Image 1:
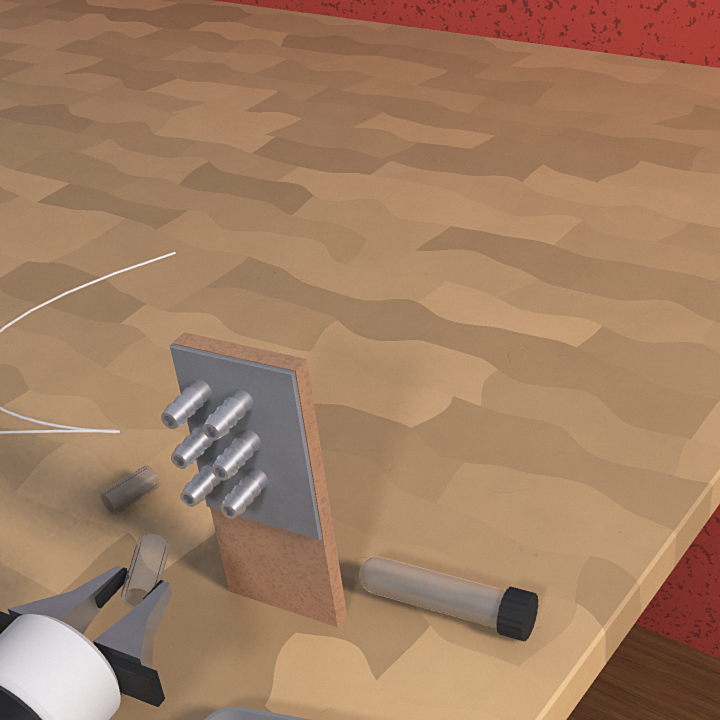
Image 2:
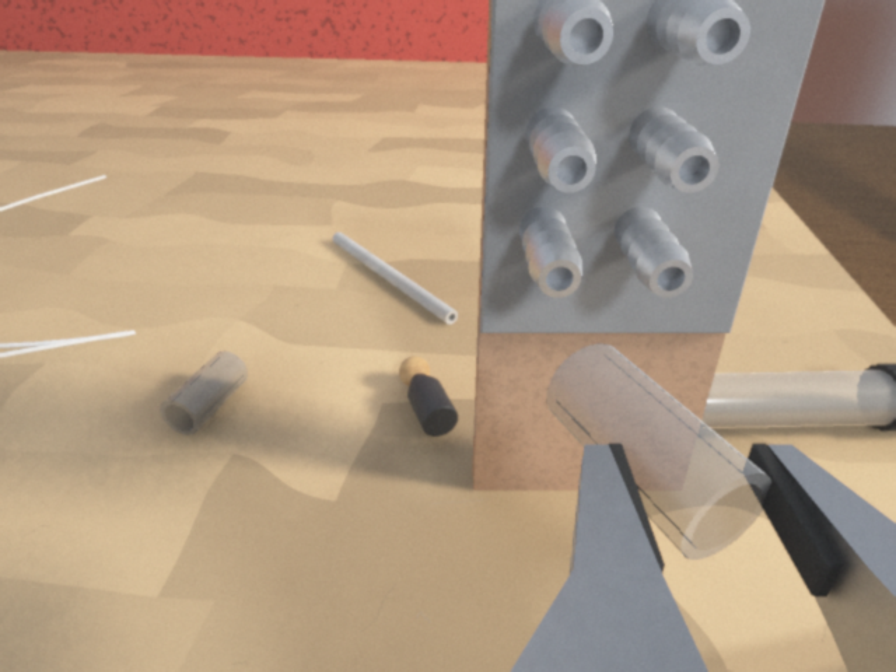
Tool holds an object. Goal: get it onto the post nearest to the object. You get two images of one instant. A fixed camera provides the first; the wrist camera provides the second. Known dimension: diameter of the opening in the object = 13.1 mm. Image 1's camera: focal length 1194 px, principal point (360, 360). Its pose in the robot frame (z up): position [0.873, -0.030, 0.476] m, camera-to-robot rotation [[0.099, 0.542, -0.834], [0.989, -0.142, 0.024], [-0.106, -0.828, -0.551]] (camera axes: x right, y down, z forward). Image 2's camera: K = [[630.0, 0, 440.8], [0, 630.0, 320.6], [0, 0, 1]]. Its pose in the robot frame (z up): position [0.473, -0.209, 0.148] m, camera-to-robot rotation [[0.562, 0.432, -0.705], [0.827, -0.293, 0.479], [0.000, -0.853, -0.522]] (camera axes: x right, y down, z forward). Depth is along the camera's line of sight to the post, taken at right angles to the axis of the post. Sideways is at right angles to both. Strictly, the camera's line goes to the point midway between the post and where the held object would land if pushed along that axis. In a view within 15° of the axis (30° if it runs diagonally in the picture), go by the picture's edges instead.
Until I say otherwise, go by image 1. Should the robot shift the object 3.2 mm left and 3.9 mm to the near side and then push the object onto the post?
Not yet. Swing the object's rear end 19.4° left and 16.0° to the far side, pivoting on its leading end. Then make that move, and slide it straight on.
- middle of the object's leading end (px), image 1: (153, 545)
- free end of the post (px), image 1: (188, 499)
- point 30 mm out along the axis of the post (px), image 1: (153, 535)
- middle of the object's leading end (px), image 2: (583, 381)
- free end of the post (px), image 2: (559, 279)
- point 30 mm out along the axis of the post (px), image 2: (585, 352)
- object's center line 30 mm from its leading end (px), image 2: (698, 490)
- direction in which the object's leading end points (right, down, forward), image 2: [-0.42, -0.49, 0.76]
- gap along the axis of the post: 32.2 mm
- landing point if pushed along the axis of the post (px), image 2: (557, 298)
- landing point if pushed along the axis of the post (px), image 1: (189, 506)
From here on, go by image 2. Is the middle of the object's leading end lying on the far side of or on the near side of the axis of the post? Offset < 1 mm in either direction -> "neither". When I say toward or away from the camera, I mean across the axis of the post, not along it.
far side
